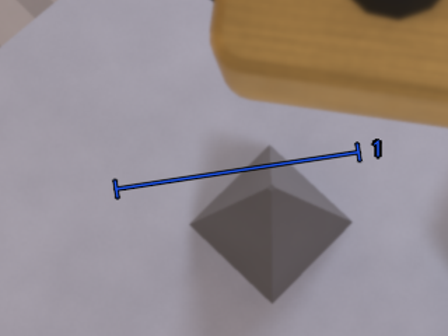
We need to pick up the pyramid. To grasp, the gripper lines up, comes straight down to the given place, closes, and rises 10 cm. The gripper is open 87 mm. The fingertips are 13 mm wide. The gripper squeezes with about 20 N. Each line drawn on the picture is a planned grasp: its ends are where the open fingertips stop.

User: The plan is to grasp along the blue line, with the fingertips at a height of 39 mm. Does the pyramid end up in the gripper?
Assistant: No
